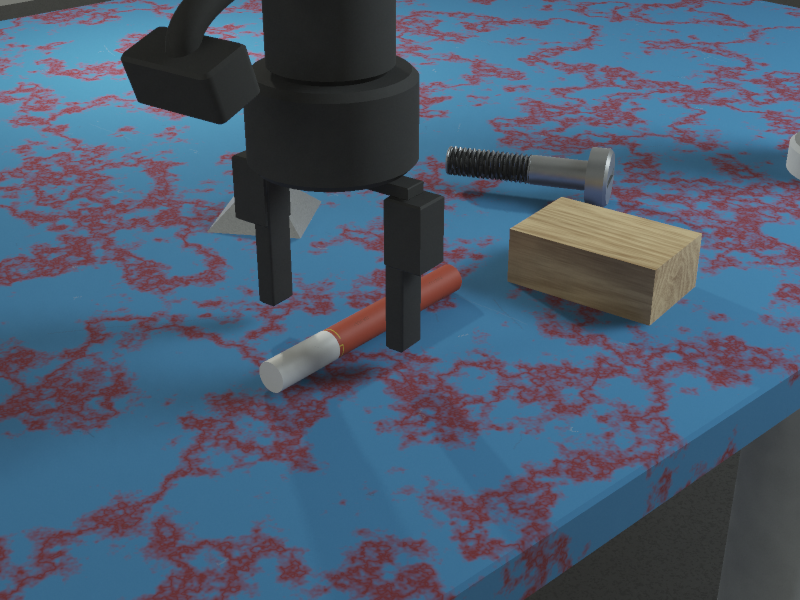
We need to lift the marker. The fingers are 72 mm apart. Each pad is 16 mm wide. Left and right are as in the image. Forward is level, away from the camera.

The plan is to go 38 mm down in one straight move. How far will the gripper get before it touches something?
About 13 mm
